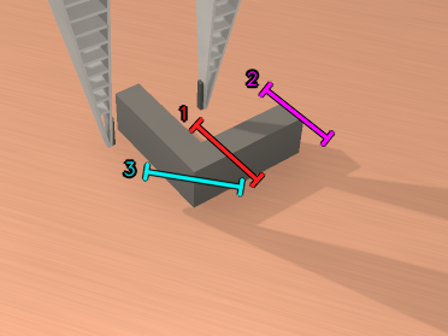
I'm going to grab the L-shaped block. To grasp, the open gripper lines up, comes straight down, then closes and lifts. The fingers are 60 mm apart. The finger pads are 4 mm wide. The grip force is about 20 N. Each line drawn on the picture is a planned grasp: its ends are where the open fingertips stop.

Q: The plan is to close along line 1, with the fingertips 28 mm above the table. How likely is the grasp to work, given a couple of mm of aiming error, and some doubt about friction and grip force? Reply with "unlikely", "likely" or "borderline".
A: likely
